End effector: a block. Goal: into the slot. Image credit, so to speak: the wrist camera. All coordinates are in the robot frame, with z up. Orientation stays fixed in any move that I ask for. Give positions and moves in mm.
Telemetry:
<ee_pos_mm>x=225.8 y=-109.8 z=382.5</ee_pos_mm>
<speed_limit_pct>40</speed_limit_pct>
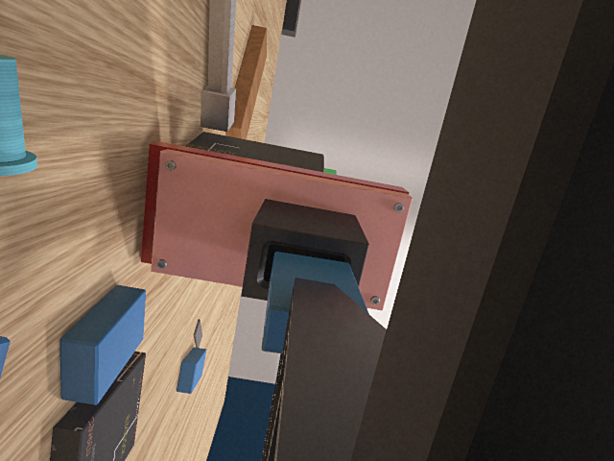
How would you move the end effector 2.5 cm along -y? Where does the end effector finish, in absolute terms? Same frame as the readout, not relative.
x=225.8 y=-134.8 z=382.5

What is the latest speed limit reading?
40%
